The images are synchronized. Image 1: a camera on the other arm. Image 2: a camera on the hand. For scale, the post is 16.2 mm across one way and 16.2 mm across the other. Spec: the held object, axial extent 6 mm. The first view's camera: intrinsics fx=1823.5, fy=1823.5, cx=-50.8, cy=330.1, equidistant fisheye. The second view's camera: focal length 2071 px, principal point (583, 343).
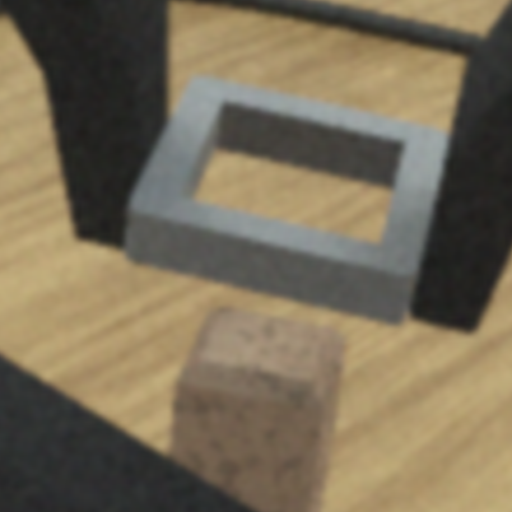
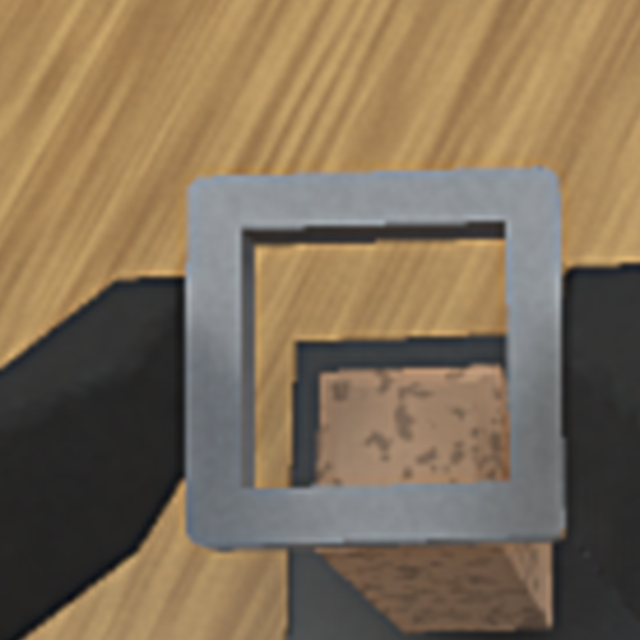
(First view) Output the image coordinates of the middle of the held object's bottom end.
(288, 218)
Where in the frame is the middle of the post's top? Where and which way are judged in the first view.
(266, 342)
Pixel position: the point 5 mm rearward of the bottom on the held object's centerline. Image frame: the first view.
(295, 179)
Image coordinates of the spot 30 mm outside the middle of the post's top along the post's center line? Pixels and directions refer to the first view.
(294, 86)
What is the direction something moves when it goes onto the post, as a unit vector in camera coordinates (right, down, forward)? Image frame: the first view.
[-0.02, 0.86, 0.51]
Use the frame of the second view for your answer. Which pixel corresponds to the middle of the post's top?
(405, 451)
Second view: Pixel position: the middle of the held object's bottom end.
(383, 366)
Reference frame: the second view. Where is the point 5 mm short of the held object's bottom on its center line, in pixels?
(376, 356)
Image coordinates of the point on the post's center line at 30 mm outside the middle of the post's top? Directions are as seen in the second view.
(339, 355)
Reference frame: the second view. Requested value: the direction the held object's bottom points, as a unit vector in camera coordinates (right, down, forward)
[0.01, 0.17, 0.99]
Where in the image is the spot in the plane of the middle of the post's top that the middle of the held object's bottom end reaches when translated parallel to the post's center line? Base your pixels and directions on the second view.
(409, 408)
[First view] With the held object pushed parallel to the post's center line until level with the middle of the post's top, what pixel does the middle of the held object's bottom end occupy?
(275, 326)
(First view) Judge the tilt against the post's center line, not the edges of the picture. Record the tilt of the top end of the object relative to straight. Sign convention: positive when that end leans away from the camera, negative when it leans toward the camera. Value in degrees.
-7°
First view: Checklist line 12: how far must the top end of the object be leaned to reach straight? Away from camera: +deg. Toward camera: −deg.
7°
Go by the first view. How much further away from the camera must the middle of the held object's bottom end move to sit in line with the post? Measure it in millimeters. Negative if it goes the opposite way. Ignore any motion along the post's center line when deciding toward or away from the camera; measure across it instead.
-3.9
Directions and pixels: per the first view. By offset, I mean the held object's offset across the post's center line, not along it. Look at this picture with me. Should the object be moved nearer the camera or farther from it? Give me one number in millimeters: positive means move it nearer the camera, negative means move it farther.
+3.9 mm
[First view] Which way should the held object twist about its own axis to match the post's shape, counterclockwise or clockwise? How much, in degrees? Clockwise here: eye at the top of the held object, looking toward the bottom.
1° clockwise
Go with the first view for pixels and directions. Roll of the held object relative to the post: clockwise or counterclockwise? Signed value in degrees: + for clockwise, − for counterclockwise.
-1
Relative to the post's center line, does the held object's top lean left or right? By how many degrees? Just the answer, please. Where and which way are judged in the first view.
3° right
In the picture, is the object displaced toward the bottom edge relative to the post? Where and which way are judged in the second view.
No
